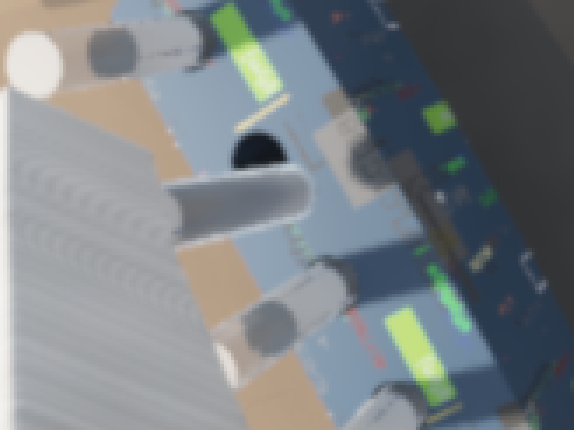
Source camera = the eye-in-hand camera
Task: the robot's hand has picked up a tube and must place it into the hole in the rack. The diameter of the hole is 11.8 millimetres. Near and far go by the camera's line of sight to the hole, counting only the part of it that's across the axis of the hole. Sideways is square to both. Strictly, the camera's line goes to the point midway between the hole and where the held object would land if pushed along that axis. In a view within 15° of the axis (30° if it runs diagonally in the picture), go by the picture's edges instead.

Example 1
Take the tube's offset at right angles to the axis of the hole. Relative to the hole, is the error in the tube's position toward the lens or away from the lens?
Toward the lens

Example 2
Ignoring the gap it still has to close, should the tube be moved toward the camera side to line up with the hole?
No

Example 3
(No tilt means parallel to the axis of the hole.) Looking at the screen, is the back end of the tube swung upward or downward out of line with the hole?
upward

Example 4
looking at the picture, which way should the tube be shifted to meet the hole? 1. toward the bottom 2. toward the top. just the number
2

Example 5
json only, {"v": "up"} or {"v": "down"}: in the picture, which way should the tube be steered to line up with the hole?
{"v": "up"}
